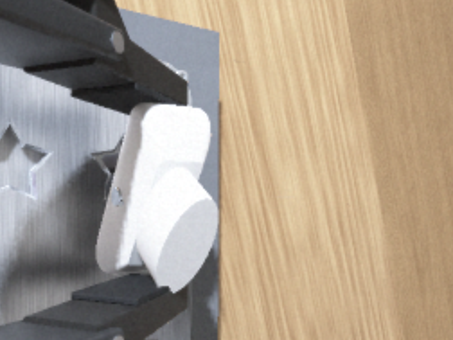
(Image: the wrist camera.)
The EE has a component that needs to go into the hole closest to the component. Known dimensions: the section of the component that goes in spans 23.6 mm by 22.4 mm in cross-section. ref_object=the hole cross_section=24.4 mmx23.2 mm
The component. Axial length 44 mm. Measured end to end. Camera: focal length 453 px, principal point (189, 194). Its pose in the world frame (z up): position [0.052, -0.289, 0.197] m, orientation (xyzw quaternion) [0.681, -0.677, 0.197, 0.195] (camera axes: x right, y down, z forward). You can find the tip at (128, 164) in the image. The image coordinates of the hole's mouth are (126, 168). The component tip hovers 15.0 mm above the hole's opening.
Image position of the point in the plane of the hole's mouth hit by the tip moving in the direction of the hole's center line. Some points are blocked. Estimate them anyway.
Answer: (111, 166)

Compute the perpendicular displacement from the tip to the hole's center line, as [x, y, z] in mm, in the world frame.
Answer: [-0.3, -5.7, 0.0]

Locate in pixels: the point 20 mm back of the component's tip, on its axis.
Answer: (152, 198)

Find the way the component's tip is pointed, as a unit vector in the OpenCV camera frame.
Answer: [-0.44, -0.56, 0.70]

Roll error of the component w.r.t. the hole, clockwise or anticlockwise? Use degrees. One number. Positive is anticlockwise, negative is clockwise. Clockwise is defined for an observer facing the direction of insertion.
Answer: 0

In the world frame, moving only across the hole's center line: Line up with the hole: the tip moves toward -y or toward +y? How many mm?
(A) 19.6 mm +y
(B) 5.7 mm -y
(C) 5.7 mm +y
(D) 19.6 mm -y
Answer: B

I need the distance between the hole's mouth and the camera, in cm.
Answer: 16.9 cm

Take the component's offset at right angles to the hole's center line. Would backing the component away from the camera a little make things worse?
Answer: No

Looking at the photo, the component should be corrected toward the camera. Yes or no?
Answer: No

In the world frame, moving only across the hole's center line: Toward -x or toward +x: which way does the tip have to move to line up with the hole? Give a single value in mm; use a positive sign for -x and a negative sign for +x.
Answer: 0.3

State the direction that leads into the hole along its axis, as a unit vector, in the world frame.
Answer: [0.00, 0.00, -1.00]

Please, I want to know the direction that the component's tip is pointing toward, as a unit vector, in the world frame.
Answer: [0.56, 0.01, -0.83]
